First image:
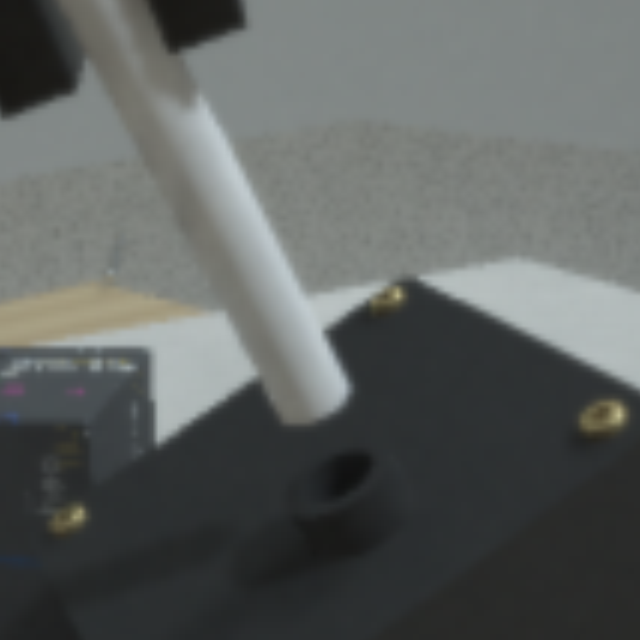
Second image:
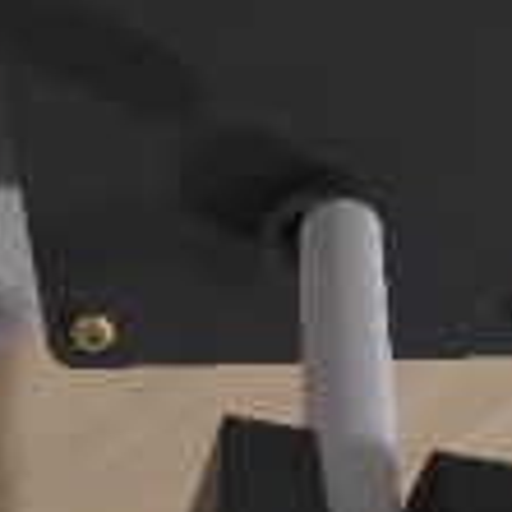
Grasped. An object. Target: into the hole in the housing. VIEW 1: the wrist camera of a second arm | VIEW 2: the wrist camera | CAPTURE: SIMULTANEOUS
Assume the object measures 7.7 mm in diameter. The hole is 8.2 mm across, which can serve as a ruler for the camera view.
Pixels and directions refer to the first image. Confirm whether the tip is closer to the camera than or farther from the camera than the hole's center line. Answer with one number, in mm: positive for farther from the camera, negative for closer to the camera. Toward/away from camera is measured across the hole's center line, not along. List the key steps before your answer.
The first image: tip at x=314, y=401, hole at x=336, y=476
The second image: tip at x=339, y=233, hole at x=315, y=246
Let g be the gap along the axis, d the offset away from the first image's camera, and s the offset to the right in the first image
s ≈ 1.9 mm
In the first image it looks 7.7 mm out along the axis: 0.88 g + 0.48 d = 7.7
In the second image it looks -1.3 mm out along the axis: 0.52 g - 0.85 d + 0.07 s = -1.3
Solving: g = 5.9 mm, d = 5.3 mm
=> 5.3
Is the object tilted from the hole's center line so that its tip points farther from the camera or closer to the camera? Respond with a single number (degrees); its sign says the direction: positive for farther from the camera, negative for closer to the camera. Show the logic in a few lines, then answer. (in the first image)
Tip at x=314, y=401
30 mm back along its center line: x=184, y=150
If it were straight, that would be at x=167, y=154
The difference has a component of 4.0 px closer to the camera
At about 2.78 px/mm, that's 4.0 / 2.78 = 1.4 mm
Its back end leans asin(1.4 / 30) = 3° that way, so its tip points farther from the camera
=> 3
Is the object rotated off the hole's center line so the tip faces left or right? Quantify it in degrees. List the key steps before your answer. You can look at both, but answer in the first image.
Tip at x=314, y=401
30 mm back along its center line: x=184, y=150
If it were straight, that would be at x=167, y=154
The difference has a component of 16.2 px right
At about 10.62 px/mm, that's 16.2 / 10.62 = 1.5 mm
Its back end leans asin(1.5 / 30) = 3° that way, so its tip points left
=> left, 3°
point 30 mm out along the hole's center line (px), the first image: x=190, y=230
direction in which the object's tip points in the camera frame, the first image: [0.46, 0.80, 0.38]
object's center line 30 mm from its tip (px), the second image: x=348, y=437
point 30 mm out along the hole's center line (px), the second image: x=304, y=426
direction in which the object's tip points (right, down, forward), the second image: [0.06, -0.70, 0.71]
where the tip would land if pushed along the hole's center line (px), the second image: x=341, y=202
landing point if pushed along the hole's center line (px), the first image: x=340, y=446
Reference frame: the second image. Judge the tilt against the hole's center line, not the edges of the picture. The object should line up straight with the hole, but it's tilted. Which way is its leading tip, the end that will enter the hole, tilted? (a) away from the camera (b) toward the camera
b
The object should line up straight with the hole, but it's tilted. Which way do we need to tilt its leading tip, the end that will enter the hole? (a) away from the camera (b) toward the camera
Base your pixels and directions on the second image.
a
